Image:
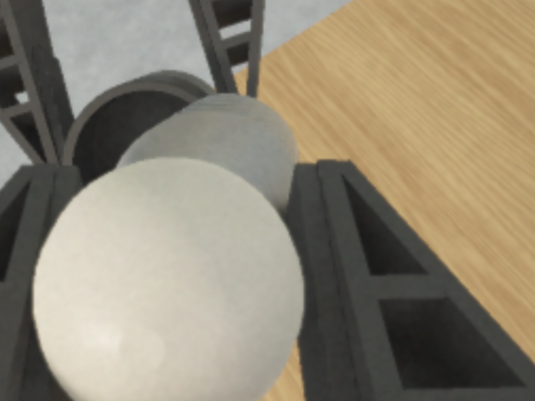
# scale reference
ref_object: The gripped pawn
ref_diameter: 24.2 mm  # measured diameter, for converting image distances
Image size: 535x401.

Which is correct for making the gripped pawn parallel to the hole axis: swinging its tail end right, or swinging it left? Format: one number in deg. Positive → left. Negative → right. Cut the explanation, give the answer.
-5
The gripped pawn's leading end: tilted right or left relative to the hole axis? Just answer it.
right
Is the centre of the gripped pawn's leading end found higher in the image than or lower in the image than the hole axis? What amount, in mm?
higher, 2.6 mm
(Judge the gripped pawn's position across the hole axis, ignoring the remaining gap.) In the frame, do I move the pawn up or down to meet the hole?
down
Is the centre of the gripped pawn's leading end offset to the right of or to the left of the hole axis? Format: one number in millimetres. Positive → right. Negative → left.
15.3
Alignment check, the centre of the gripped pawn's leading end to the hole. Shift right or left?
left
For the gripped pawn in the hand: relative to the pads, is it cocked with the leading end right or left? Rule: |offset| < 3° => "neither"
right
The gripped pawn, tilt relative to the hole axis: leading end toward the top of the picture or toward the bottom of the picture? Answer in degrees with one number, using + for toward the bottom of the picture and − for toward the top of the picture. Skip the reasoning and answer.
0
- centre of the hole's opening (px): (147, 165)
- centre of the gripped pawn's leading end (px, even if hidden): (229, 163)
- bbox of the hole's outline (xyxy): [72, 90, 223, 239]
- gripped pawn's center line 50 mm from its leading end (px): (186, 253)
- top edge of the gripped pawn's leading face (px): (229, 96)
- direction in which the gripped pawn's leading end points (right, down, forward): [0.12, -0.08, 0.99]
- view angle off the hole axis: 12°
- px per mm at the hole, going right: 5.2
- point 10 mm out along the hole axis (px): (141, 176)
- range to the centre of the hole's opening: 12.5 cm
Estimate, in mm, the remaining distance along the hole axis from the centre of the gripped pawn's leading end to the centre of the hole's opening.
Unclear when looking along the axis: roughly 7 to 20 mm. A side view would settle it.
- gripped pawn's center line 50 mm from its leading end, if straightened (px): (234, 255)
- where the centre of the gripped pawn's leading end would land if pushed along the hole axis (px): (228, 152)
